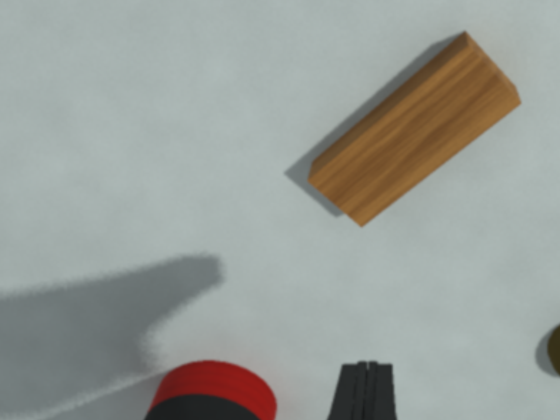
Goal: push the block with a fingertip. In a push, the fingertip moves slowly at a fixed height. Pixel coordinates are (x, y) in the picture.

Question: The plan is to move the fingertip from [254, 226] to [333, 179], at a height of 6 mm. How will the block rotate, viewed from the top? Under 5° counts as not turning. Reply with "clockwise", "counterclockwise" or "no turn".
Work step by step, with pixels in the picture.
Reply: In the picture, it goes mostly right.
The center of mass is at [410, 133].
The push's line passes through the center of mass.
Pushing right, through the center of mass, slides it with almost no turn.
Answer: no turn
